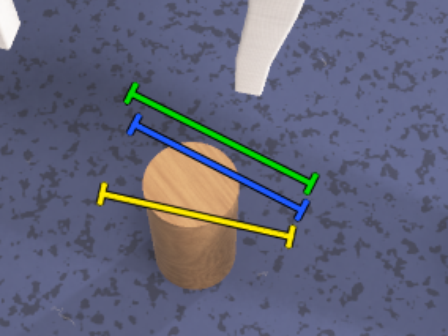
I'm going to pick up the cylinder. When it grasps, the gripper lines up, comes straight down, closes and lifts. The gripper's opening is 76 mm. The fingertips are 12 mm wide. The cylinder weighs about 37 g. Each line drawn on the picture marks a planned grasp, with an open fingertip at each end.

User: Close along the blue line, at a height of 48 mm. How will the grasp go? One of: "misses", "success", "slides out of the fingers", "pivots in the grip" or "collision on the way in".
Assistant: slides out of the fingers
